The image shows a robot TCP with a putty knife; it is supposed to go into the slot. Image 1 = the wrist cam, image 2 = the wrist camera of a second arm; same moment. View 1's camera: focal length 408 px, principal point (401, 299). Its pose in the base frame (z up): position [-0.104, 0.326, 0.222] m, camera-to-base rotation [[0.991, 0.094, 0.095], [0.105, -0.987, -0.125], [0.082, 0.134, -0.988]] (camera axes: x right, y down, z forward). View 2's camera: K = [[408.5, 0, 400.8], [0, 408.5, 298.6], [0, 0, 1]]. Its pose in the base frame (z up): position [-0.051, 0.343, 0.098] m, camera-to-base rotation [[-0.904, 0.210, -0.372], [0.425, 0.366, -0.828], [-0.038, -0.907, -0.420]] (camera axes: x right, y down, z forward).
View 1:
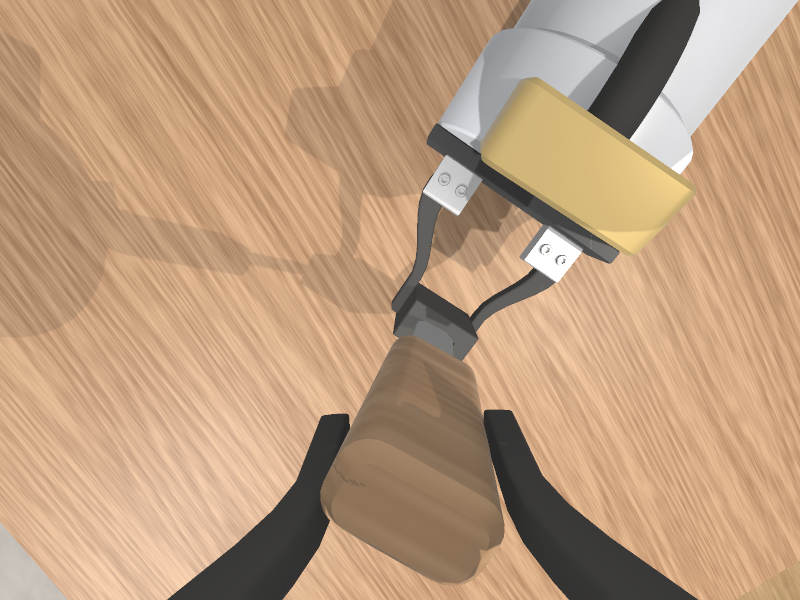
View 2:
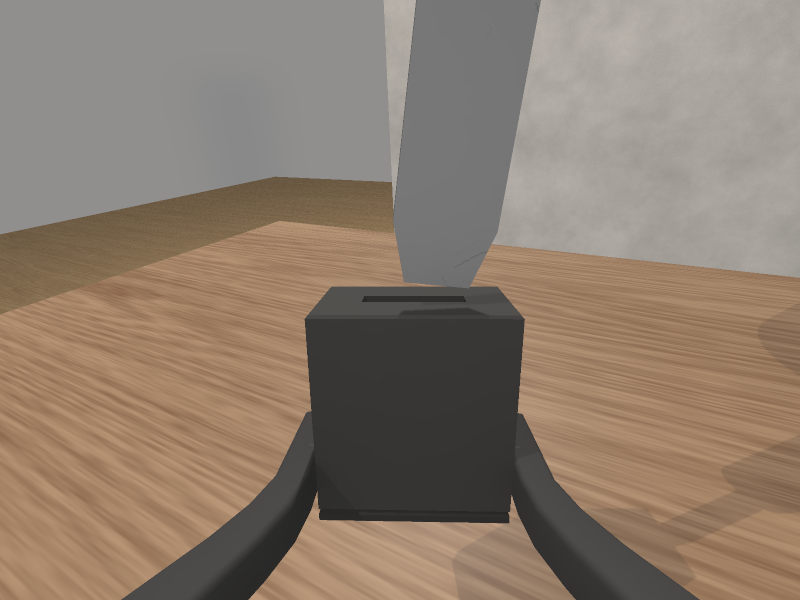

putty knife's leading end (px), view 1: (434, 327)
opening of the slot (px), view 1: (435, 336)
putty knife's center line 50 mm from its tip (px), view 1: (428, 373)
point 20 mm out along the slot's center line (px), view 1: (438, 357)
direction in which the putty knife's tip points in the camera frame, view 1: [0.11, -0.16, 0.98]
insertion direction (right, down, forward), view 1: [0.03, -0.26, 0.97]
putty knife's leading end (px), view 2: (436, 284)
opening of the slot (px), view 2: (413, 298)
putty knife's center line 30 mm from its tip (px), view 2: (473, 31)
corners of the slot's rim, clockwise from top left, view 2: (364, 295), (463, 296), (466, 302), (361, 302)
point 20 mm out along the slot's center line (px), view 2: (413, 154)
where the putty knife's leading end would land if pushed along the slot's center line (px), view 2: (435, 305)
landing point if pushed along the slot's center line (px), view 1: (434, 325)
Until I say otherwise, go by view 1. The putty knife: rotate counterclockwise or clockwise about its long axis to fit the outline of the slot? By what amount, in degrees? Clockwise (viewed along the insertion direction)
clockwise, 5°
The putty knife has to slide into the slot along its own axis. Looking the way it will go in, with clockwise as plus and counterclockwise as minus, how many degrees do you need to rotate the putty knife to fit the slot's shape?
+5°
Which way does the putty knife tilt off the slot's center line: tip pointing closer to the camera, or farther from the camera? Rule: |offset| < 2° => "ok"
farther
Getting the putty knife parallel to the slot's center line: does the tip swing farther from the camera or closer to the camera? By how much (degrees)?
closer, 7°
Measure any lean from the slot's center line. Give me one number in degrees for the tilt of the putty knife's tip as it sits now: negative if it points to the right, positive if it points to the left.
-4°
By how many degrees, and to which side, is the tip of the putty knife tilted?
4° to the right
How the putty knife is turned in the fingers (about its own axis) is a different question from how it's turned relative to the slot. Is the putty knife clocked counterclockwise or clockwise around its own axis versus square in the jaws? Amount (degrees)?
clockwise, 30°
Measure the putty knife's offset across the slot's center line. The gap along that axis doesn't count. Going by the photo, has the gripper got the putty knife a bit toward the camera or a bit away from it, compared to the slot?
A bit toward the camera, 4.7 mm.
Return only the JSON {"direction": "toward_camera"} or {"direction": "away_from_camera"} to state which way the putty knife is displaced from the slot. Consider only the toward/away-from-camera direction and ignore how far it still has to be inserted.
{"direction": "toward_camera"}
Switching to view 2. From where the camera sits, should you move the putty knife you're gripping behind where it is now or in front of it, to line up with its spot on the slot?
Behind
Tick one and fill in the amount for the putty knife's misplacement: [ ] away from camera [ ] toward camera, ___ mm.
Toward camera, 3.6 mm
